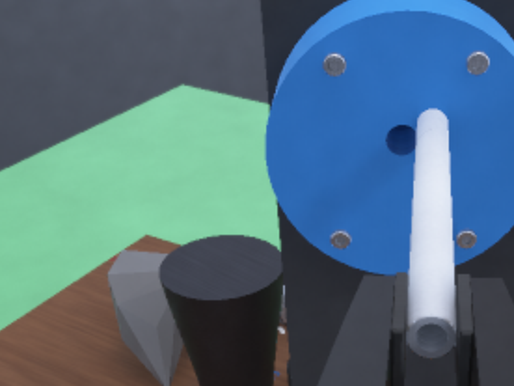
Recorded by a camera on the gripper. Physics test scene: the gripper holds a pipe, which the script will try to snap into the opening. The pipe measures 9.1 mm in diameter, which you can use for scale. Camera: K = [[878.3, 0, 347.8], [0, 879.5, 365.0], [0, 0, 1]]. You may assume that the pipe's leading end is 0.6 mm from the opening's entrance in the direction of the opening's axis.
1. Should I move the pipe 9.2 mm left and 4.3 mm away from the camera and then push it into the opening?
Not yet. Swing the pipe's rear end 2.1 deg right and 4.9 deg away from the camera, pivoting on its tip. Then make that move, and guide it straight in.
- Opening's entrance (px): [402, 140]
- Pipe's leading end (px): [432, 124]
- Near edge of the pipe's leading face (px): [431, 108]
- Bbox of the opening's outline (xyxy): [386, 124, 418, 155]
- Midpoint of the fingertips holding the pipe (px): [431, 301]
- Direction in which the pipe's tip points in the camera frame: [0.08, -0.54, 0.84]
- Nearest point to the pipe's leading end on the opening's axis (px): [402, 141]
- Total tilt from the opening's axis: 5.4 deg
